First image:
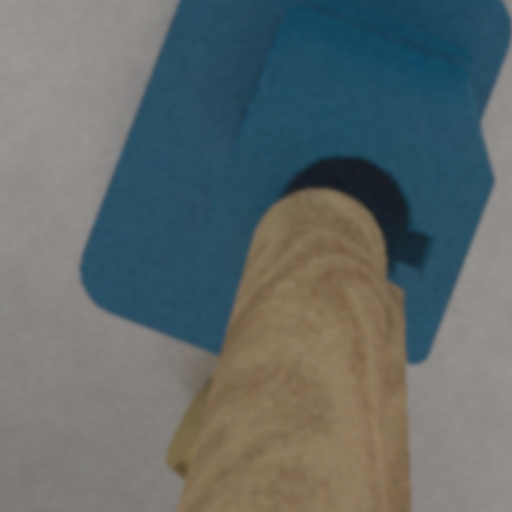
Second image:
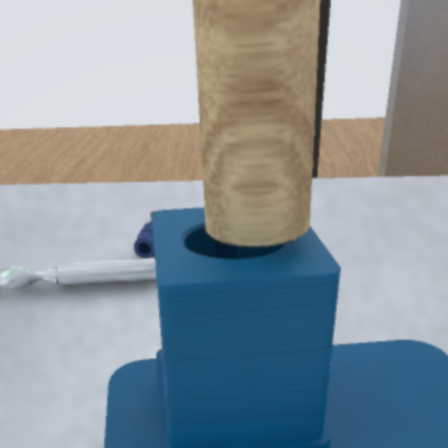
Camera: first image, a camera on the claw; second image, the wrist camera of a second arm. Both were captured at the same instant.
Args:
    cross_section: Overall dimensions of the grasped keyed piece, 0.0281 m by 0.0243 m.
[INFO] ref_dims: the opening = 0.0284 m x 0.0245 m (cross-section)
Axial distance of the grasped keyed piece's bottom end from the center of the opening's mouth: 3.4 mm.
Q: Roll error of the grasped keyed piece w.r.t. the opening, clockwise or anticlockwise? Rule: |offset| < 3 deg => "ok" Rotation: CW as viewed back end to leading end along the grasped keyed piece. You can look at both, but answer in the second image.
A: clockwise
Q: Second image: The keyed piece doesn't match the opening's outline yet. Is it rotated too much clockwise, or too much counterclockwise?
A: It's rotated too much clockwise.
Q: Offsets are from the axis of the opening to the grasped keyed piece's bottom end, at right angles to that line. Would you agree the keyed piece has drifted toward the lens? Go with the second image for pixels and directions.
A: Yes
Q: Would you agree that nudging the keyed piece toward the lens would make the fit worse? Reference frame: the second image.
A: Yes
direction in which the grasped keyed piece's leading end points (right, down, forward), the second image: [0.08, 0.84, 0.53]
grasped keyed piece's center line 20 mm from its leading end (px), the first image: (307,333)
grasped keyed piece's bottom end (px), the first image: (318,256)
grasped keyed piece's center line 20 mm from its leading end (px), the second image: (256,139)
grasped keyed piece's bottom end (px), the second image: (257,226)
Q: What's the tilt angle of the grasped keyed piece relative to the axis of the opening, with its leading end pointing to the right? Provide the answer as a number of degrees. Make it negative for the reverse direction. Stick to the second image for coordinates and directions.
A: 2
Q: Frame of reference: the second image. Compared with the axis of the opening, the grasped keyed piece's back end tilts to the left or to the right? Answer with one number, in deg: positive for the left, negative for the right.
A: 2
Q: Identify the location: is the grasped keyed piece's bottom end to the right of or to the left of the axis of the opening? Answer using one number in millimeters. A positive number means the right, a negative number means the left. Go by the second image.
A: 5
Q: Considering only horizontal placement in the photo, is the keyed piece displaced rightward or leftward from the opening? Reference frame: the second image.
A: It's displaced rightward.
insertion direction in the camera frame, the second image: [0.05, 0.85, 0.52]
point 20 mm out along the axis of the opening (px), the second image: (234,153)
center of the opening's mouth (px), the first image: (342,224)
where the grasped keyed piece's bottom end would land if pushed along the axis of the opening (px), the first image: (319,244)
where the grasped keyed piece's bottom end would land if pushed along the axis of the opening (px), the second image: (256,240)
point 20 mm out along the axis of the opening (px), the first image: (336,299)
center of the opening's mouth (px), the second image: (234,237)
